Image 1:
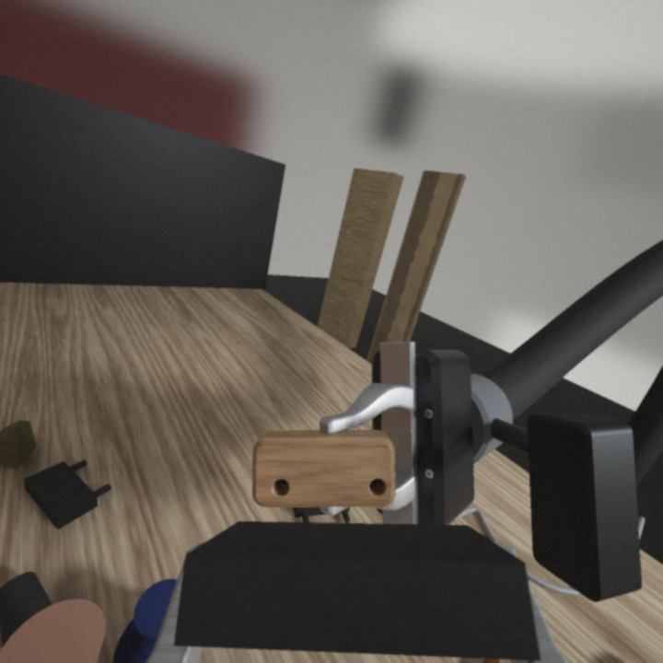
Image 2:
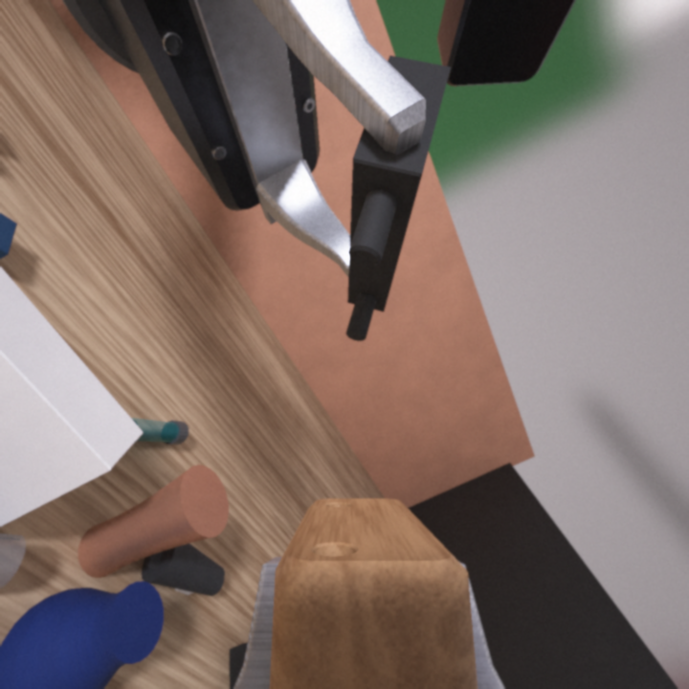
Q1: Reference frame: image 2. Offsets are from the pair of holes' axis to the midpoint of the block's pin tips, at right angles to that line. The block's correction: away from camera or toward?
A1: Away from the camera.

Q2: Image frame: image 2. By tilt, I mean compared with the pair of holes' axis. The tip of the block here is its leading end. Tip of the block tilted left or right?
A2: Left

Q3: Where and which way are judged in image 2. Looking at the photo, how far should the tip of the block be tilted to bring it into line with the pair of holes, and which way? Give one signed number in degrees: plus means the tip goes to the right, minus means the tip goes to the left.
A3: 15.7°

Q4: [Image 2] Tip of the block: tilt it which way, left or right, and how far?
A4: 15.7° to the right

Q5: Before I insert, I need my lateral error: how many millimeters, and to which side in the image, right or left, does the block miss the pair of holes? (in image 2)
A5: 5.1 mm, right

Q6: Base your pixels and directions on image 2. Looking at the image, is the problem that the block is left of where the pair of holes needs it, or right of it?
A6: It's right of it.

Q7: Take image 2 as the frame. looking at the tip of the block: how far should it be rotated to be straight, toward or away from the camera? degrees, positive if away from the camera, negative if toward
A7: +3.7°

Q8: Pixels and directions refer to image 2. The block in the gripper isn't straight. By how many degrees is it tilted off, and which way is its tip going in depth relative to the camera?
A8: 3.7°, tip toward the camera
